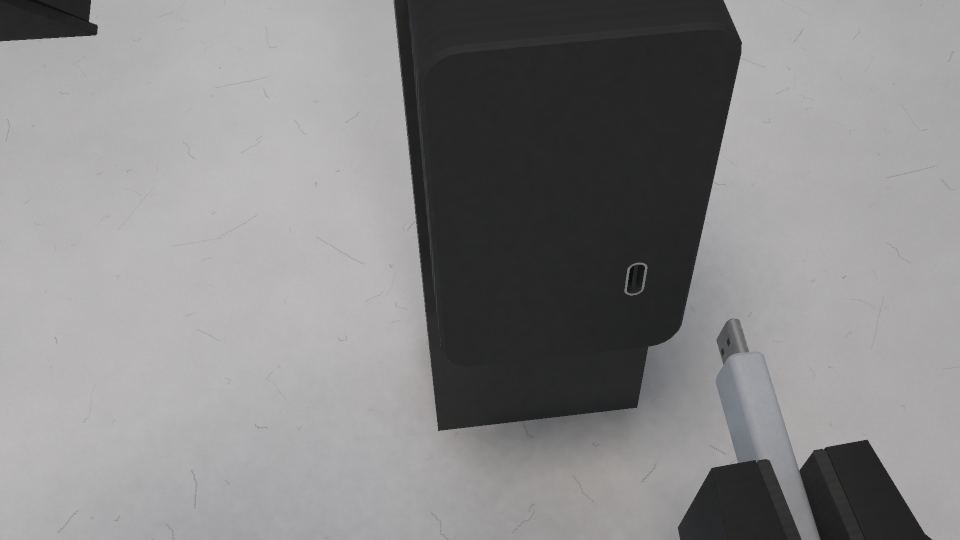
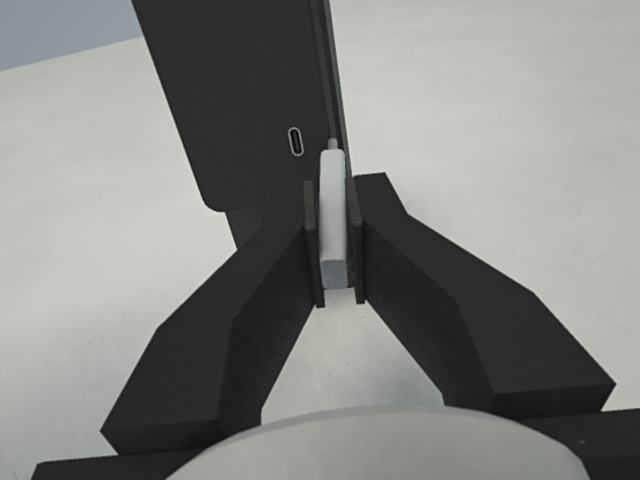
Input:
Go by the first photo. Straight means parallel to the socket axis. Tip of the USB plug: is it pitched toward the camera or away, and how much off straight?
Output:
Toward, 8°

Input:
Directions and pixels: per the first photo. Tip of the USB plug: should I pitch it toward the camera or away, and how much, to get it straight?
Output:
Away, 8°

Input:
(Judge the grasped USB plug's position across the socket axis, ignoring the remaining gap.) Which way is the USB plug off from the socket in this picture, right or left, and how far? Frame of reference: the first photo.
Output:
Right, 13 mm

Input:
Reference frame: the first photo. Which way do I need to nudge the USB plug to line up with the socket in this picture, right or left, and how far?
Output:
Left, 13 mm

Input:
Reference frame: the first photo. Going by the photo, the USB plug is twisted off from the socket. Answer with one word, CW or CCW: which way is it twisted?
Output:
CW

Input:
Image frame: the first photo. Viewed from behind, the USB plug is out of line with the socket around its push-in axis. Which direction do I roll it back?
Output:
Counterclockwise
